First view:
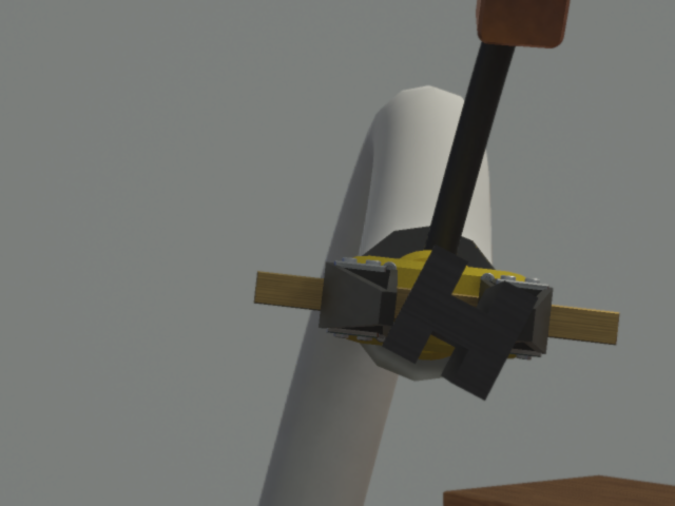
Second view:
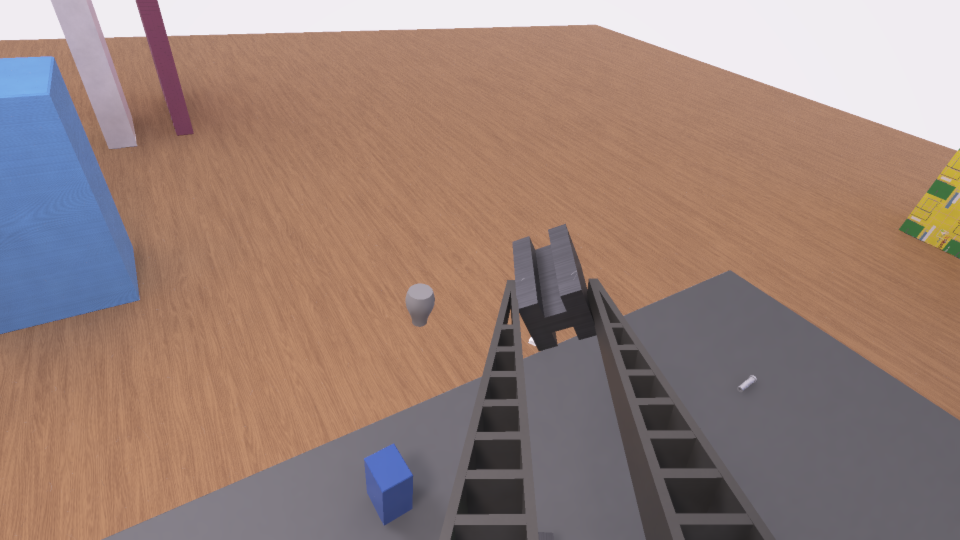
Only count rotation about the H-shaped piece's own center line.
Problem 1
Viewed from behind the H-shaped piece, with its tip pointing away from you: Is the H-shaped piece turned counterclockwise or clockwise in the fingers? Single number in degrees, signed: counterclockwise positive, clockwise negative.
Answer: 21
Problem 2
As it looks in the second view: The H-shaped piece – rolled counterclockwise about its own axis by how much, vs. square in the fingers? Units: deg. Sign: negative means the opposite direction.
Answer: 21
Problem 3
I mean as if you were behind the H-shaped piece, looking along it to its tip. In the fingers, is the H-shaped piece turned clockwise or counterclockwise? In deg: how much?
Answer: Counterclockwise, 21°
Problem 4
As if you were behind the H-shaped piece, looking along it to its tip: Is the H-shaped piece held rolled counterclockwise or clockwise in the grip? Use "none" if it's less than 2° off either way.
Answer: Counterclockwise
